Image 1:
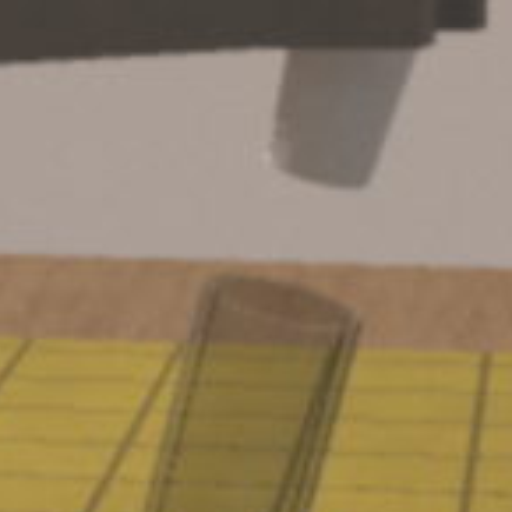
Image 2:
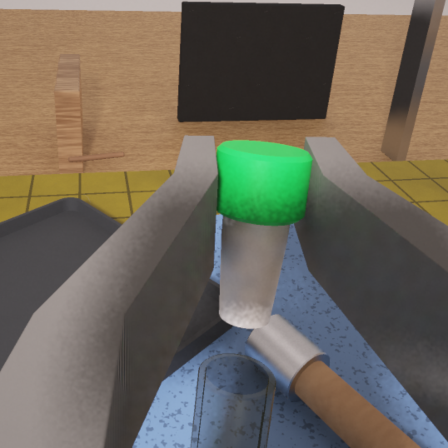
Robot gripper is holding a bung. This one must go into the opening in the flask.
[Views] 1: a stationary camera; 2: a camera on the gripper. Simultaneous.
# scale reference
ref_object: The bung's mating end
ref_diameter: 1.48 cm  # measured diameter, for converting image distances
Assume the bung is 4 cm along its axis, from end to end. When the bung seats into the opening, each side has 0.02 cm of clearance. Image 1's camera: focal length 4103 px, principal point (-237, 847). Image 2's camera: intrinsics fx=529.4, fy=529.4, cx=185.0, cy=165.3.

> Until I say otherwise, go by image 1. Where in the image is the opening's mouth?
(283, 301)

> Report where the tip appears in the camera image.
(317, 171)

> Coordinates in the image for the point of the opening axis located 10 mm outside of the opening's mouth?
(305, 217)

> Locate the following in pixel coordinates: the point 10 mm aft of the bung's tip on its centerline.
(341, 84)

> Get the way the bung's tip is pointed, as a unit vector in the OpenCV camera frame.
[-0.21, 0.89, 0.41]

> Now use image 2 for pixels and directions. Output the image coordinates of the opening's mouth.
(237, 374)

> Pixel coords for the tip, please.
(244, 315)

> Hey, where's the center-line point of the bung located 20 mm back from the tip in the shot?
(254, 234)

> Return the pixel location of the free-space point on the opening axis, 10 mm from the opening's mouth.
(241, 336)

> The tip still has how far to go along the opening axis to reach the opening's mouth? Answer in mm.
15 mm

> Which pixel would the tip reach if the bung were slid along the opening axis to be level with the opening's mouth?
(237, 374)

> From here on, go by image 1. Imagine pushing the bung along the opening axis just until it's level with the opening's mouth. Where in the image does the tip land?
(282, 301)
